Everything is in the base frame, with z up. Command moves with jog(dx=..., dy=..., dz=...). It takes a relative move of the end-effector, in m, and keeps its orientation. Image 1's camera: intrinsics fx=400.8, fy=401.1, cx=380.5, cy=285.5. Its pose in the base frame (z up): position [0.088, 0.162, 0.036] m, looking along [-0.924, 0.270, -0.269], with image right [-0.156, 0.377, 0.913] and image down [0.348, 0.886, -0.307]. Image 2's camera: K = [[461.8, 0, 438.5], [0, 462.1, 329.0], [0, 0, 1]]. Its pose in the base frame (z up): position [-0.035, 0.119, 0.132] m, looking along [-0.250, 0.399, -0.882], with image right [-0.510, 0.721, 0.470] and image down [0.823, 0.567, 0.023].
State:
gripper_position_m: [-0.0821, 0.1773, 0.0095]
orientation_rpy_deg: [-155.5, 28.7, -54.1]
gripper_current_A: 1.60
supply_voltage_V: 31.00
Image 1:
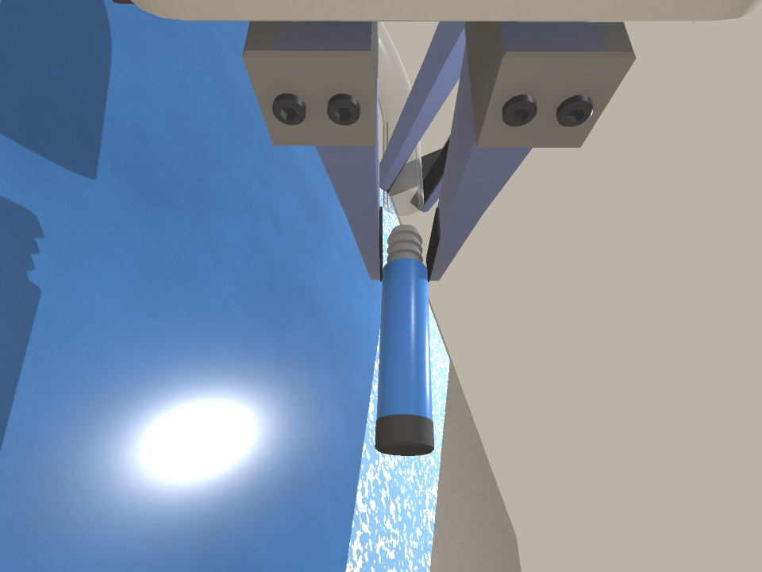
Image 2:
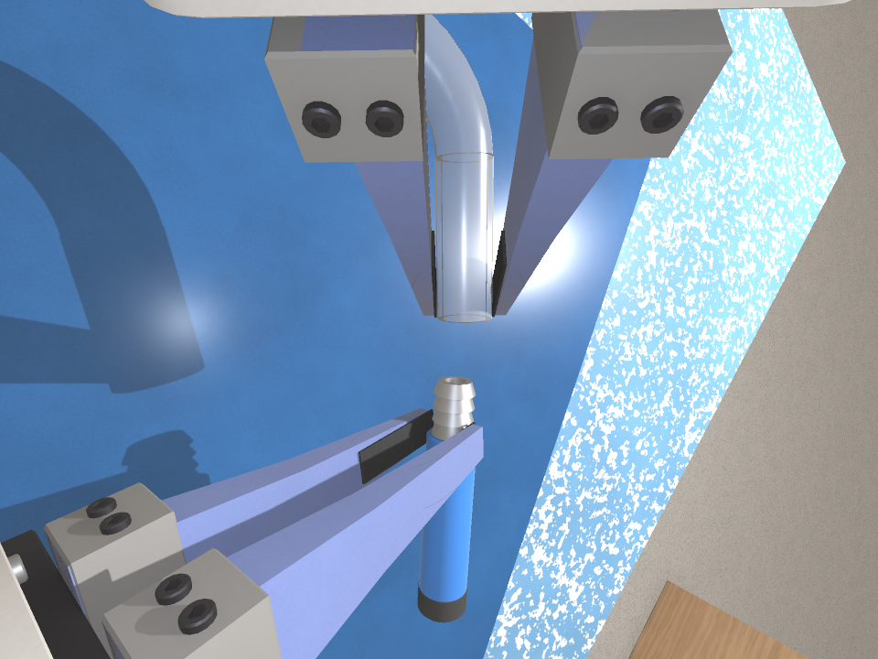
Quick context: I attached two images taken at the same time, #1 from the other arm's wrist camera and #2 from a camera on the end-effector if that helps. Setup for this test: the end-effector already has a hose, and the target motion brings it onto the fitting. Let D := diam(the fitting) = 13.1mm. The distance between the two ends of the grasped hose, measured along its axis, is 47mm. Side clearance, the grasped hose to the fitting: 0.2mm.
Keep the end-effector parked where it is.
jog(dx=0.0000, dy=0.0000, dz=0.0000)
